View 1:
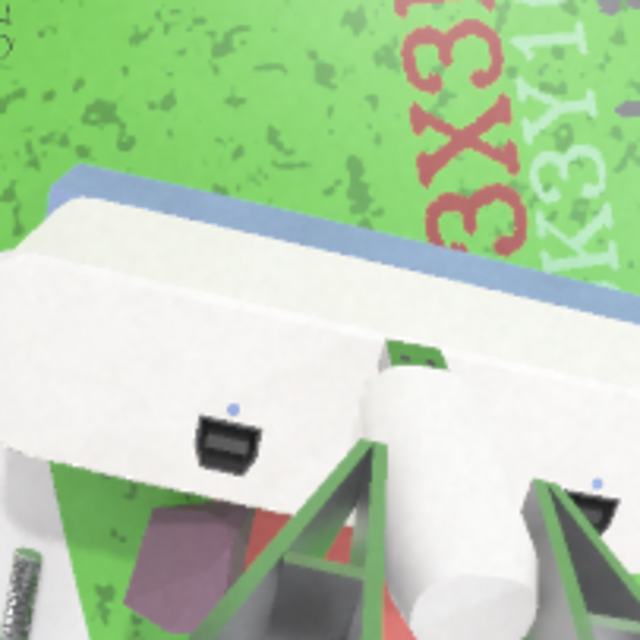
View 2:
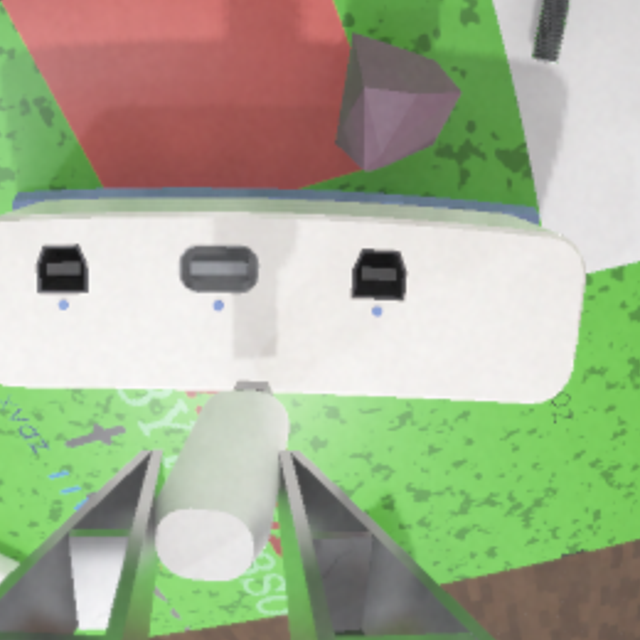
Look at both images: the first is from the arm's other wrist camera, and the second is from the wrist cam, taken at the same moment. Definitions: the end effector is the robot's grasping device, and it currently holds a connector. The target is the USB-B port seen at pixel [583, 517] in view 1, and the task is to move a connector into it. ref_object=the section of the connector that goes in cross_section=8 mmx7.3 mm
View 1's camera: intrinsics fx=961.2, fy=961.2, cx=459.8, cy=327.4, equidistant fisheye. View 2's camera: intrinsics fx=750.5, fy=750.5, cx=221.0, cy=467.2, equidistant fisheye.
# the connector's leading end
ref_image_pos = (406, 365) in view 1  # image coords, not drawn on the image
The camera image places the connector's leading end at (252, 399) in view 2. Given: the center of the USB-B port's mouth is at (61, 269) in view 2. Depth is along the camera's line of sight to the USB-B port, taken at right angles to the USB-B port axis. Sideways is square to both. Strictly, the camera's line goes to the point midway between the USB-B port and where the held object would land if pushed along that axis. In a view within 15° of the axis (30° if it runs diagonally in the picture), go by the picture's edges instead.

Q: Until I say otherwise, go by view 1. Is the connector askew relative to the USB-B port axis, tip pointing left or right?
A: left
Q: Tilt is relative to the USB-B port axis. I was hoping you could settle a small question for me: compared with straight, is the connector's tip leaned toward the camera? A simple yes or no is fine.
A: Yes
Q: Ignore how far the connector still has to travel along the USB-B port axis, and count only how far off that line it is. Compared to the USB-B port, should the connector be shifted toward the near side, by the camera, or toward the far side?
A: Toward the far side, 37.2 mm.
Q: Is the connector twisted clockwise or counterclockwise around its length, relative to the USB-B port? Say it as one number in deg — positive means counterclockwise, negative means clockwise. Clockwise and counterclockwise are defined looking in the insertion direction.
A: 0
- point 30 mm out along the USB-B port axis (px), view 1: (626, 638)
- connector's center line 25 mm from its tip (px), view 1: (432, 462)
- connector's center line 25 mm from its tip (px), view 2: (234, 455)
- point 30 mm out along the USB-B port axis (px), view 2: (9, 306)
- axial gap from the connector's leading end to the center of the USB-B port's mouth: 6.3 mm
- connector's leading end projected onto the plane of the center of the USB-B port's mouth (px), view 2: (253, 388)
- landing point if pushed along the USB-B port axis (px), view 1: (404, 346)
